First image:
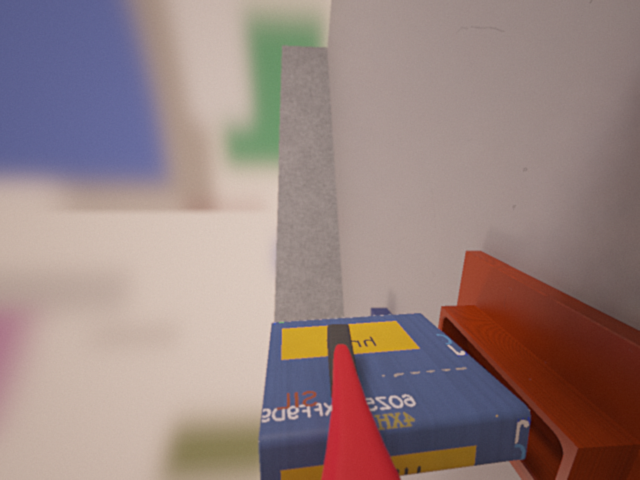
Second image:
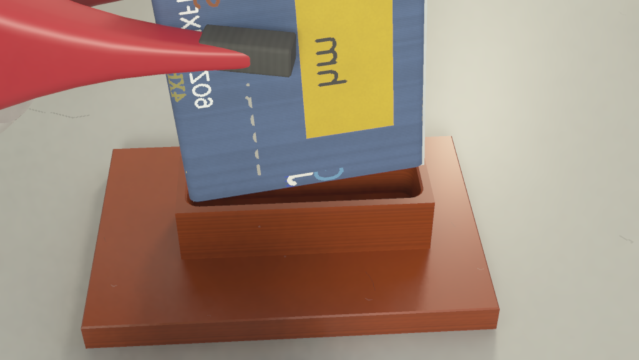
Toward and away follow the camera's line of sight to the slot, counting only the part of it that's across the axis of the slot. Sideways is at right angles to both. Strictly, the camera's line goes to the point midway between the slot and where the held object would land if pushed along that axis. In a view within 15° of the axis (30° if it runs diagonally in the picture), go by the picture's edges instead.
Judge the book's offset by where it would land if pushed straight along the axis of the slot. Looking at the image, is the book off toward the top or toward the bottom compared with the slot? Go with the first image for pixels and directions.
It's off toward the top of the image.

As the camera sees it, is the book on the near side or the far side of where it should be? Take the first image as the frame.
the near side

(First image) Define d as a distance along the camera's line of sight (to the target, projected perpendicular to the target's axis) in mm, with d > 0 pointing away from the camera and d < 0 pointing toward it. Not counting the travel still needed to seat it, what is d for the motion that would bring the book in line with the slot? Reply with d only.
6

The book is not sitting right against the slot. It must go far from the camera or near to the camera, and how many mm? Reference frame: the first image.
Far from the camera, by 6 mm.

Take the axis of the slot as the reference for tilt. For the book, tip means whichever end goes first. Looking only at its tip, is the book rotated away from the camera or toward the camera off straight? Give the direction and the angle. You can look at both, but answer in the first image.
Away from the camera, 2°

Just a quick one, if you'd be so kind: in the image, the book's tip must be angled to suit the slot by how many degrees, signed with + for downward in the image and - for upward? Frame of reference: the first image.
+3°

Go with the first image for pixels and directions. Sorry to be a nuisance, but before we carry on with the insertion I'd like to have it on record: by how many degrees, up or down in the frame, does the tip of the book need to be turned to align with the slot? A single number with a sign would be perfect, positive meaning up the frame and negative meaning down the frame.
-3°

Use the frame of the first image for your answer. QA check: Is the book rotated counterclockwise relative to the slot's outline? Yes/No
Yes

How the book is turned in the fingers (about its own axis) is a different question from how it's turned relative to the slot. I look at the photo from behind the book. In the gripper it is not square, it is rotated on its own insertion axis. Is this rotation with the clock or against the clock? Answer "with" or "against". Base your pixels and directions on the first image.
against
